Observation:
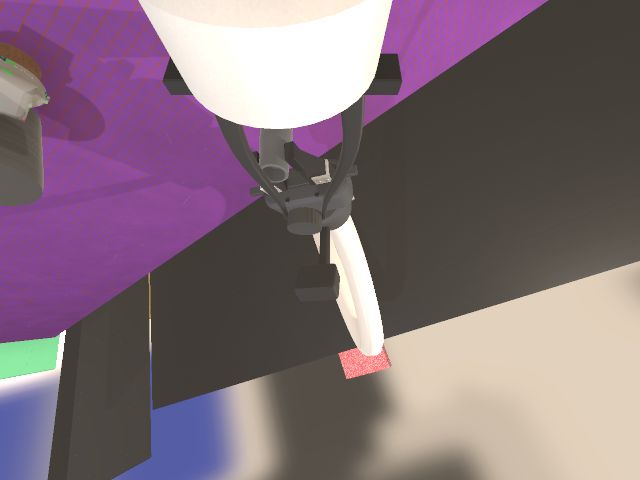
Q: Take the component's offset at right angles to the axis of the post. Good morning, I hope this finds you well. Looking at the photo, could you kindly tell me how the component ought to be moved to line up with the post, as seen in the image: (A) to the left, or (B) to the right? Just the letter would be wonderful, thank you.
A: A
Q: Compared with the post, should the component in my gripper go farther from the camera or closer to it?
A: It should go closer to the camera.
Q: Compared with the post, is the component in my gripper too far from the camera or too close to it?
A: It's too far from the camera.
